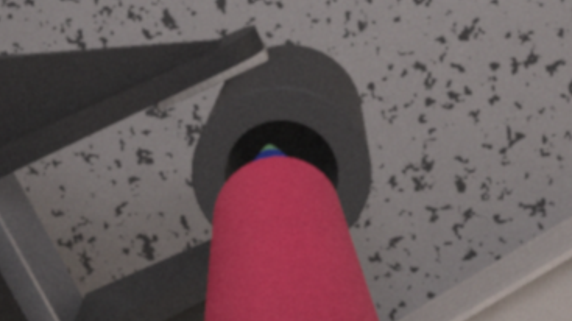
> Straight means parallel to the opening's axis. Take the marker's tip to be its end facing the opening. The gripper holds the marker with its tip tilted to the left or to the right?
The tip is tilted to the left.
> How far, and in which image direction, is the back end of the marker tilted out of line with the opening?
5° to the right
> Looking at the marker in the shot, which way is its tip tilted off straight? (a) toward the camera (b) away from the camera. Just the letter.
b
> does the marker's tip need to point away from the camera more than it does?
no
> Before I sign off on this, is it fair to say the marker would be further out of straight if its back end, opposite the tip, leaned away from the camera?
No
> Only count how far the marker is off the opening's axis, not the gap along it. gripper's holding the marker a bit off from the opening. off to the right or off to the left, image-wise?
to the left
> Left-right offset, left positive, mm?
3 mm
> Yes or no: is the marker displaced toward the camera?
Yes
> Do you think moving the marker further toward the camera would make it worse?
Yes
